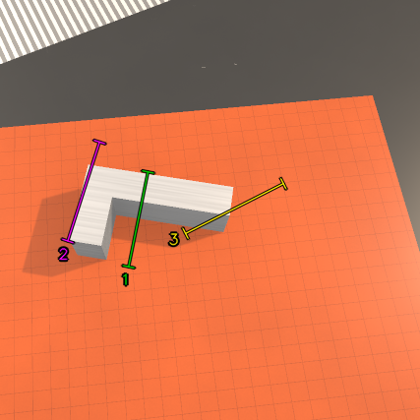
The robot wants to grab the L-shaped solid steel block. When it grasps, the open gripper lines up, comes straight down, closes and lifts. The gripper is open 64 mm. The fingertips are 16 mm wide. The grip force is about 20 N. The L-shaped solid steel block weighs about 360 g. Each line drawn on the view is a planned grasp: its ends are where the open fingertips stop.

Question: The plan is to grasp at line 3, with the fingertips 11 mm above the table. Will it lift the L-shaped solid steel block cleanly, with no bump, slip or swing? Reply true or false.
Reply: false
